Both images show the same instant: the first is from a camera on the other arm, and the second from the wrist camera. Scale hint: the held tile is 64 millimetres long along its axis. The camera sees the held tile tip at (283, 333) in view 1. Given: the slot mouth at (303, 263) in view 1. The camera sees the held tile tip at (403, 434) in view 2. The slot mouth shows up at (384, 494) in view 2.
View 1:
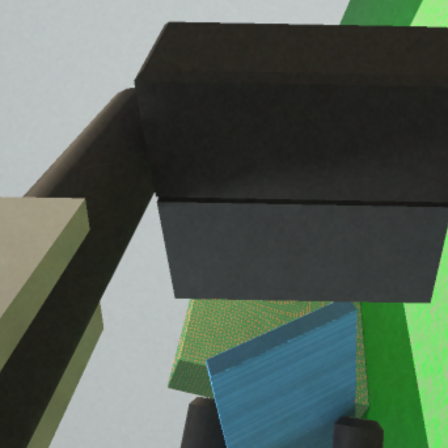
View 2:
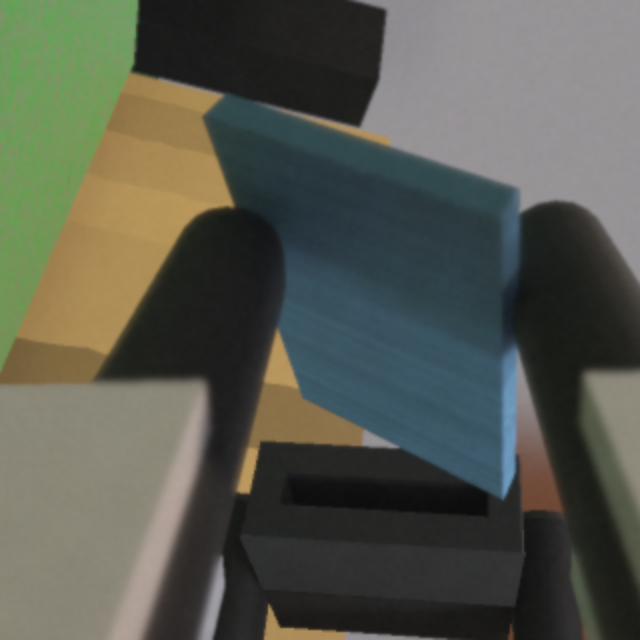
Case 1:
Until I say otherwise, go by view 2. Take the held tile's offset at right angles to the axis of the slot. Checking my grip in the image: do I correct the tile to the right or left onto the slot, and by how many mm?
Left, 4.1 mm

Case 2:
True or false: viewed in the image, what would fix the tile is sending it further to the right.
False

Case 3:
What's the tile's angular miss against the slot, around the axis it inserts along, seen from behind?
25.0 degrees clockwise

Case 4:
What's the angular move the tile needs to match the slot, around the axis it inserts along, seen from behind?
25.0 degrees counterclockwise

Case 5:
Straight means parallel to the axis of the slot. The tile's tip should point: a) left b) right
a

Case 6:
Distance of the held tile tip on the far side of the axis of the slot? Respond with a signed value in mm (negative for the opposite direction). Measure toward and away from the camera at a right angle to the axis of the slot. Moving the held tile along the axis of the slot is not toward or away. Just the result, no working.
-1.3

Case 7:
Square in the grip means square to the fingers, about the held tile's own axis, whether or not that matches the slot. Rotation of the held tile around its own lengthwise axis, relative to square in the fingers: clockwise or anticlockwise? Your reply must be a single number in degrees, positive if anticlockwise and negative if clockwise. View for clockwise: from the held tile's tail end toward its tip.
-30.1
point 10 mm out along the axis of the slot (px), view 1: (302, 292)
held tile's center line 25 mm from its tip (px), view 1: (290, 391)
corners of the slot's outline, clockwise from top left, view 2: (285, 472), (488, 483), (489, 516), (279, 504)
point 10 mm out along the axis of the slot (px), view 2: (381, 469)
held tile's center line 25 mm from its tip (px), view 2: (387, 350)
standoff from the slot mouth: 24.5 mm
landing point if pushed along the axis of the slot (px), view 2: (407, 498)
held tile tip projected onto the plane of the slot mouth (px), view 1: (283, 265)
